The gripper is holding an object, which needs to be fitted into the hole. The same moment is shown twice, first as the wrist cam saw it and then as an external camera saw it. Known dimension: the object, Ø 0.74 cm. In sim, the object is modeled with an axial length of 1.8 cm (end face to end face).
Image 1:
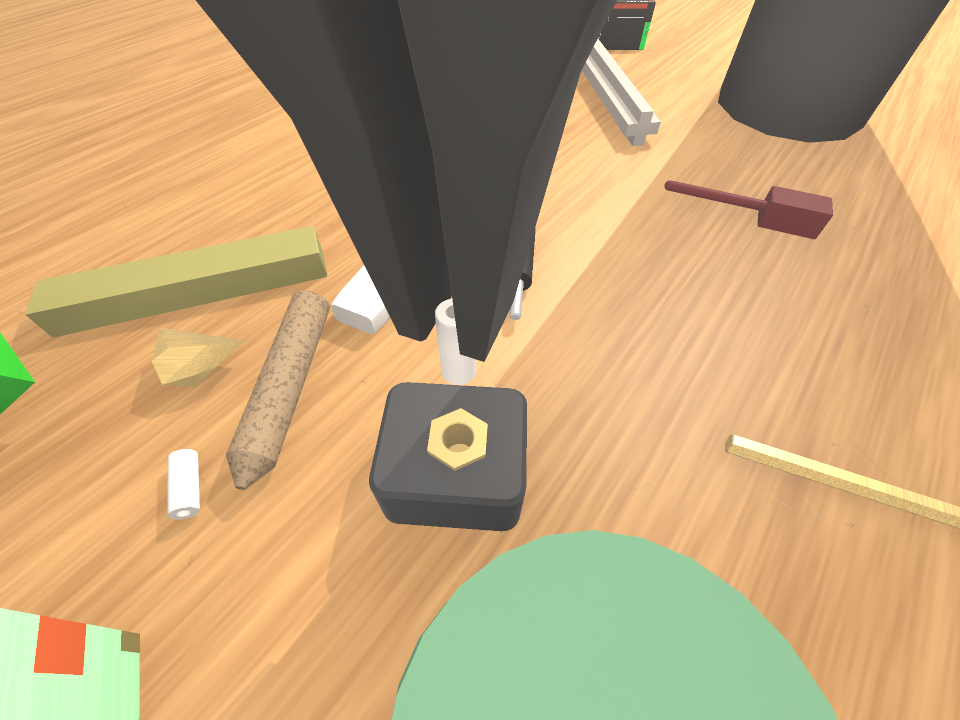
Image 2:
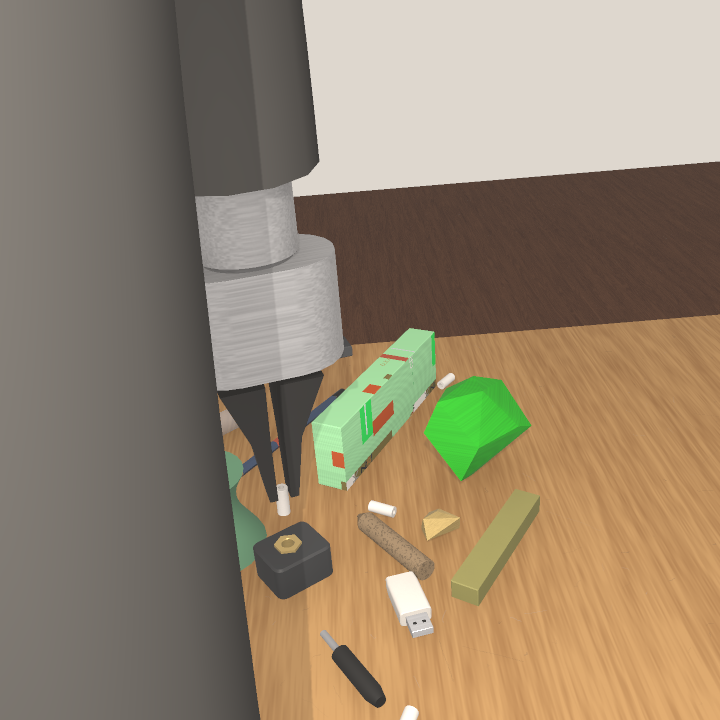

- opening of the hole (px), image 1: (457, 436)
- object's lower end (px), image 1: (458, 370)
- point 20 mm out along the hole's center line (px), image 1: (454, 394)
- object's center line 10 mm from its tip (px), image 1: (456, 339)
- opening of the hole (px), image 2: (287, 543)
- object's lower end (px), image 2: (284, 512)
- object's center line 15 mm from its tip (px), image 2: (281, 491)
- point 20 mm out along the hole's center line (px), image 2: (283, 516)
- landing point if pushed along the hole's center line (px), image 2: (289, 546)
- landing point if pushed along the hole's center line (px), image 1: (462, 426)
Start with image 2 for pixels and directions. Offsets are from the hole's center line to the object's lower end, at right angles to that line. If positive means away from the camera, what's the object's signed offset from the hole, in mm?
-3 mm
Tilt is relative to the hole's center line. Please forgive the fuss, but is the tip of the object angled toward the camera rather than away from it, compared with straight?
No
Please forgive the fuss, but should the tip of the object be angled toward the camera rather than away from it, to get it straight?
Yes
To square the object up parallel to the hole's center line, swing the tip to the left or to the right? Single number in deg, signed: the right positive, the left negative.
1
